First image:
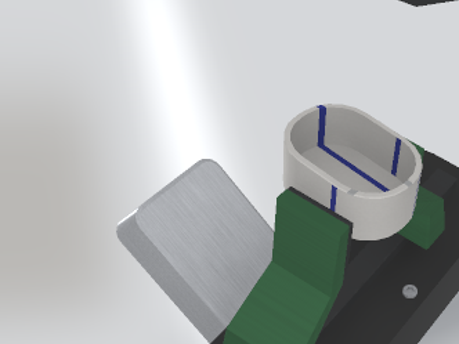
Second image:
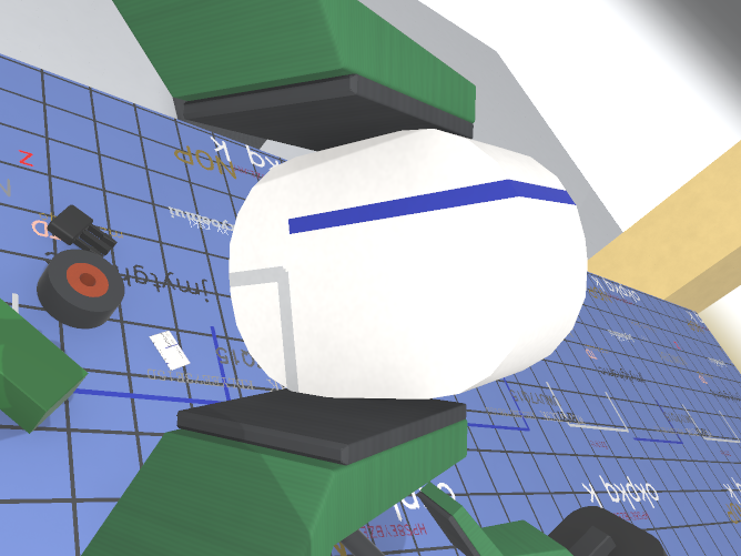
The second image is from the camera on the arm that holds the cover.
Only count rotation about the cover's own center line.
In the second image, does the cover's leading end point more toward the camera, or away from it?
Away

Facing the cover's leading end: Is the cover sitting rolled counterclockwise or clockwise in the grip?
Clockwise

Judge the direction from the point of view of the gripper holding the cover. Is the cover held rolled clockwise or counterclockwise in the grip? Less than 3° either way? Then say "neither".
Counterclockwise
